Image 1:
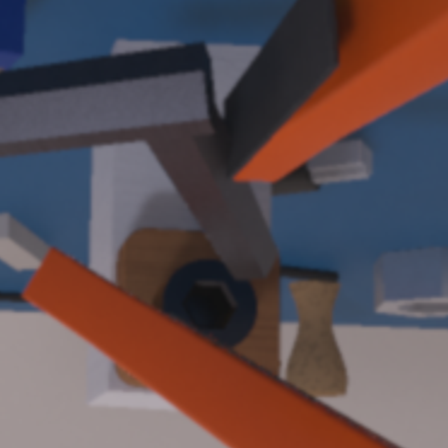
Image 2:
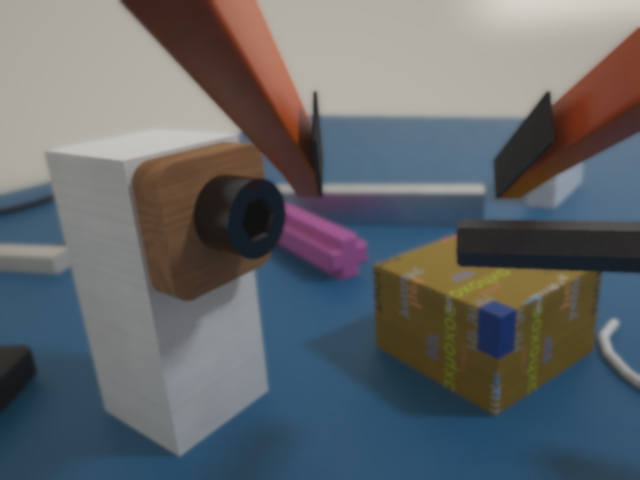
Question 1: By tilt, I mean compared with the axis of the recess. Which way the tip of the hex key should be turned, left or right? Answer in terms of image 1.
It should be turned to the left.
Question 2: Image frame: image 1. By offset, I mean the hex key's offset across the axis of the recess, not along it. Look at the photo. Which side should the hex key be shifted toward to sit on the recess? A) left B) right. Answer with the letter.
B
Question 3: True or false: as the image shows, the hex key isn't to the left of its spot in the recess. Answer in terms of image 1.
False
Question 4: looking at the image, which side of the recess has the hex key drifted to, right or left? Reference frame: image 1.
left
